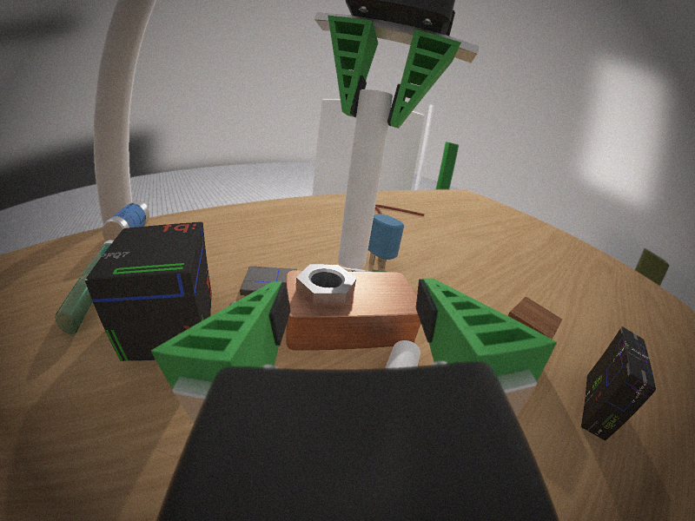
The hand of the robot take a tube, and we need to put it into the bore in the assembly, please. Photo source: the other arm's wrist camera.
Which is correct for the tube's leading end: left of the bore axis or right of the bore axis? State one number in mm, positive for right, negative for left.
14.8
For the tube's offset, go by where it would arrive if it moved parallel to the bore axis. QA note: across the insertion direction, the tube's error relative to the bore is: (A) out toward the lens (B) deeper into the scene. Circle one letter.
B
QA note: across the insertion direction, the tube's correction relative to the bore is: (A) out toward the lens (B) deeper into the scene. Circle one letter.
A
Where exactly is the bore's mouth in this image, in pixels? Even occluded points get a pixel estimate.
(326, 277)
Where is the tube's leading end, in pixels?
(351, 261)
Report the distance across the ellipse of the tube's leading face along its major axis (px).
28 px
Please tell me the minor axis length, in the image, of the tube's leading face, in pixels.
13 px
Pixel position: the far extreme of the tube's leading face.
(351, 255)
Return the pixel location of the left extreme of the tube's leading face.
(337, 259)
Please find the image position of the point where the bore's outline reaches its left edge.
(311, 275)
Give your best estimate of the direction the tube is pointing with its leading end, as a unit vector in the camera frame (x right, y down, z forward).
[-0.12, 0.88, 0.46]
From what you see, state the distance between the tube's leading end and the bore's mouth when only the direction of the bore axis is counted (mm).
9.8 mm
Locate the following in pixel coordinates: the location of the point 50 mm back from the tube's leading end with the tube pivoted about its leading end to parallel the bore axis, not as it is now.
(362, 187)
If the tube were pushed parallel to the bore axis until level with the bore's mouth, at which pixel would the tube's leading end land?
(349, 274)
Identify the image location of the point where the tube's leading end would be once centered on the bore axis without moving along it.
(328, 264)
